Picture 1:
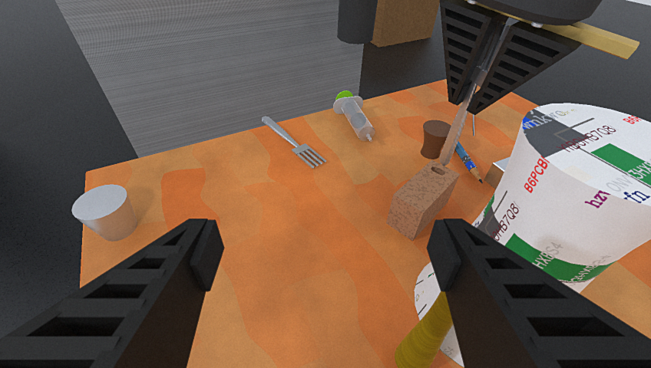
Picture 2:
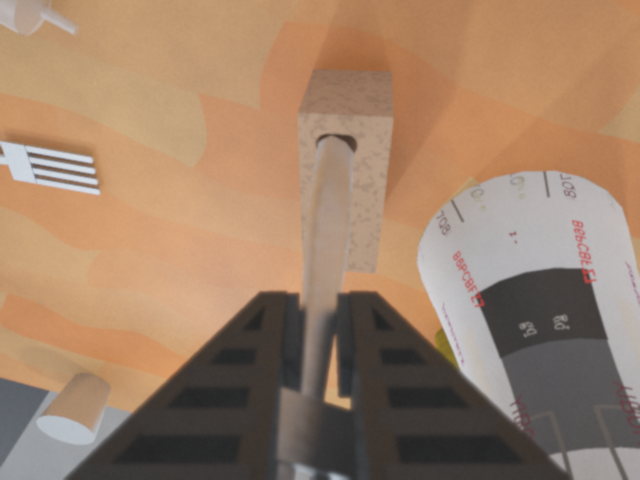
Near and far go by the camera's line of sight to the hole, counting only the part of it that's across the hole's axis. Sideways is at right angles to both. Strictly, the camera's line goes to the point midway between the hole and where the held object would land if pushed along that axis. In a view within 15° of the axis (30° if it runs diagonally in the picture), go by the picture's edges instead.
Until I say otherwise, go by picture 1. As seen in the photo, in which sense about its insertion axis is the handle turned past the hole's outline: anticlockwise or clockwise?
clockwise
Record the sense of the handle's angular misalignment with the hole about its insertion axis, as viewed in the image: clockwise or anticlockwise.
clockwise
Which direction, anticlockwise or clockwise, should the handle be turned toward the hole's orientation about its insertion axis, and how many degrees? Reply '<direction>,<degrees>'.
anticlockwise,26
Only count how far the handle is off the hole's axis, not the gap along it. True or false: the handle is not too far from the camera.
False
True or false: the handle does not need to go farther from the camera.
True
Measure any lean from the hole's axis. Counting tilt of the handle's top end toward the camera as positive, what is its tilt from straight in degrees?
4°
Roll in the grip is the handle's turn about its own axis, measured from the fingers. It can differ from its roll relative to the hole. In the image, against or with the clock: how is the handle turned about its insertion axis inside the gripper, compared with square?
with the clock
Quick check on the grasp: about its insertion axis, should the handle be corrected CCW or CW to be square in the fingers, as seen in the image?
CCW
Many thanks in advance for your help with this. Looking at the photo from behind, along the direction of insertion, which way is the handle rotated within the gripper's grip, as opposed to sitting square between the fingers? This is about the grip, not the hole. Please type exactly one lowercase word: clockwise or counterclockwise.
clockwise
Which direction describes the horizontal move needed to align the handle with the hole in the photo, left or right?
Left
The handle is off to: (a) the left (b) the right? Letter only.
b
